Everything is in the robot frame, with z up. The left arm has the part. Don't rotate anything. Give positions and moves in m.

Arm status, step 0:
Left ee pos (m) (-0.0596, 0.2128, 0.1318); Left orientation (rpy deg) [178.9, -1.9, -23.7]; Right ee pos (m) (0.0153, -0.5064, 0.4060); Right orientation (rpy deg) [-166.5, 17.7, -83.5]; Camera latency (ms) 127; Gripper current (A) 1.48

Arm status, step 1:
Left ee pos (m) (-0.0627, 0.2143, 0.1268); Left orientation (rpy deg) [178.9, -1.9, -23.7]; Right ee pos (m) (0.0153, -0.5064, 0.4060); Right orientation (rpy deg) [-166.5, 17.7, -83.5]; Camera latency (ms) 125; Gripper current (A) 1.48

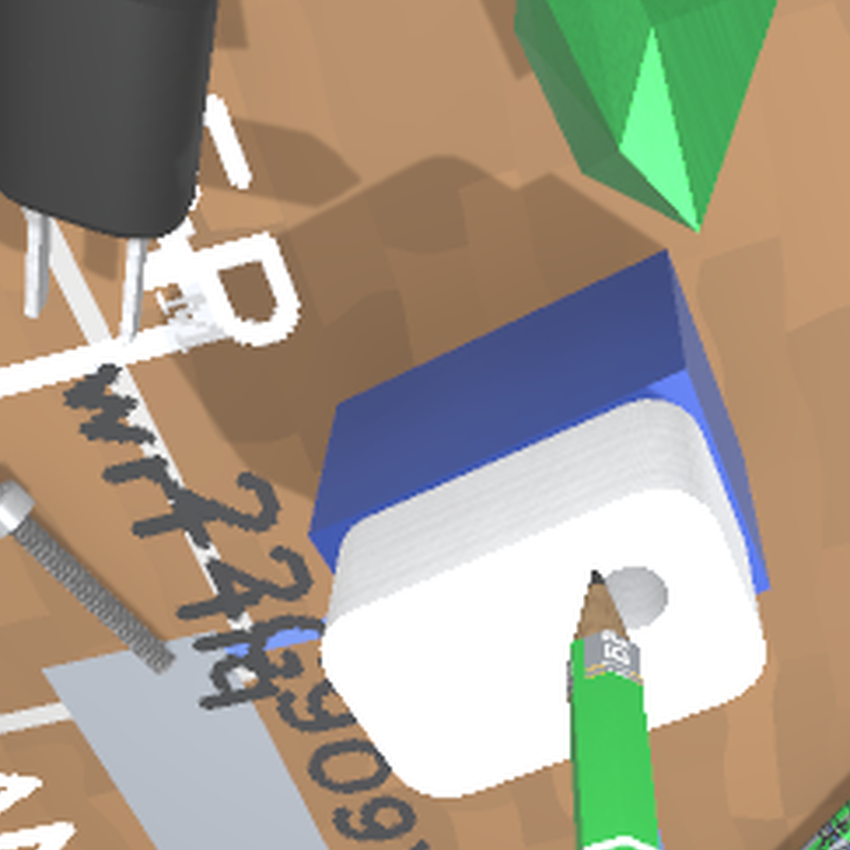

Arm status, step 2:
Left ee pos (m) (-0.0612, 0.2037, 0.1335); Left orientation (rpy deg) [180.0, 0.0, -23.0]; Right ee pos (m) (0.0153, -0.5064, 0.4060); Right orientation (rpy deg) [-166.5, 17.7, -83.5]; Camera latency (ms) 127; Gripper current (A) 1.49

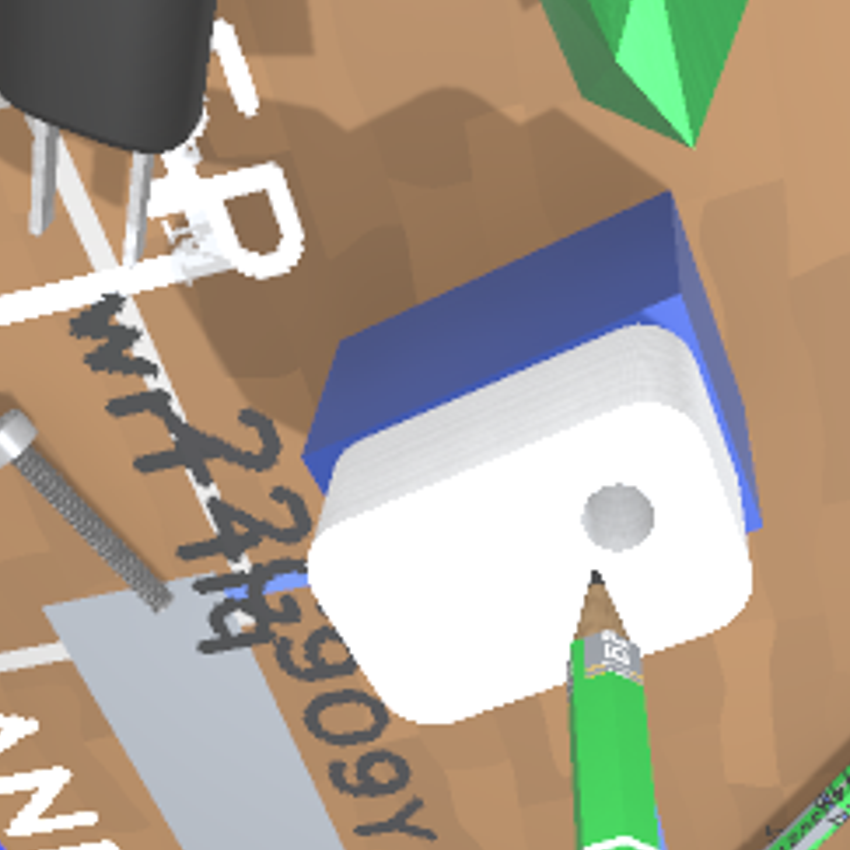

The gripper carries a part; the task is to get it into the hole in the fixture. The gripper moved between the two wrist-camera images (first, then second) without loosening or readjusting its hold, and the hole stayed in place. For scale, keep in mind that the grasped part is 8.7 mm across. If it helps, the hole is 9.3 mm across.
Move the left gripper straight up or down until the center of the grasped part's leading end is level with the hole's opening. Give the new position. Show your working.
Now at (-0.0612, 0.2037, 0.1335)
Move by (0.0000, 0.0000, -0.0161)
x: -0.0612 + 0.0000 = -0.0612
y: 0.2037 + 0.0000 = 0.2037
z: 0.1335 - 0.0161 = 0.1174
Final answer: (-0.0612, 0.2037, 0.1174)
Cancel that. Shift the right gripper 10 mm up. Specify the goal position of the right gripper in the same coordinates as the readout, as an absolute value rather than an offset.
(0.0153, -0.5064, 0.4160)
